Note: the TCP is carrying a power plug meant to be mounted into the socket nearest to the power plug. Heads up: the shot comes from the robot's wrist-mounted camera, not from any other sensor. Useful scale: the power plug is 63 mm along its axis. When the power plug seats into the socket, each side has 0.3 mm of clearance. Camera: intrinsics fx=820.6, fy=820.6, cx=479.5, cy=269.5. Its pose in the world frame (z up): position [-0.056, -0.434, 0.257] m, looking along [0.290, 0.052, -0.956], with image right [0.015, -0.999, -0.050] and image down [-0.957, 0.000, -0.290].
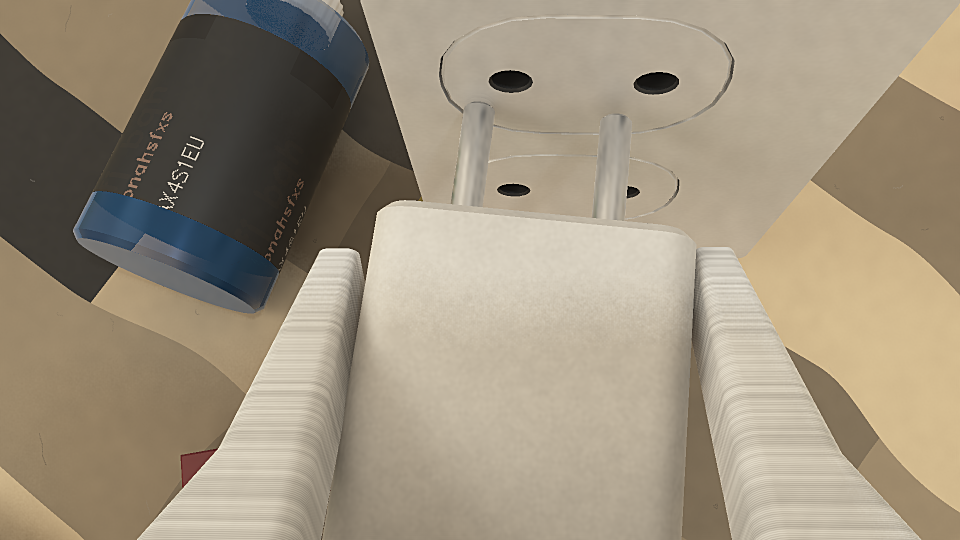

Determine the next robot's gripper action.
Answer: Tilt the power plug's rear end 4.6° to the right, pivoting on its tip. Move the power plug 0.5 cm to the right and 0.6 cm nearer to the camera. Then guide it straight in.
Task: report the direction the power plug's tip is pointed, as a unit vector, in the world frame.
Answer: [0.99, -0.11, 0.00]
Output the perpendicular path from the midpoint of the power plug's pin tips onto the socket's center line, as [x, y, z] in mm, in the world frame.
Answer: [-0.1, -4.4, 6.6]
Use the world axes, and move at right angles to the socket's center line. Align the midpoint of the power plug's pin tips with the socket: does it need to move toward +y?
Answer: No
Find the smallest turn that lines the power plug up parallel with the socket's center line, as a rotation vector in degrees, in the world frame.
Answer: [0, 0, 5]
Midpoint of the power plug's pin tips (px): [547, 113]
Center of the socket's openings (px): [583, 82]
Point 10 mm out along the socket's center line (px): [582, 152]
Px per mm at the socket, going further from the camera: 3.9
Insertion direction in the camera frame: [0.04, -0.96, 0.29]
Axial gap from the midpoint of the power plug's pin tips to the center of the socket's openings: 0.1 cm
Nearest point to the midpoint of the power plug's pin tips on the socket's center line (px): [583, 89]
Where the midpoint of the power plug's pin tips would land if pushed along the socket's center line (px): [547, 106]
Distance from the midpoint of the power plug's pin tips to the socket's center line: 0.8 cm
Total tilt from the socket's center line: 4.6°
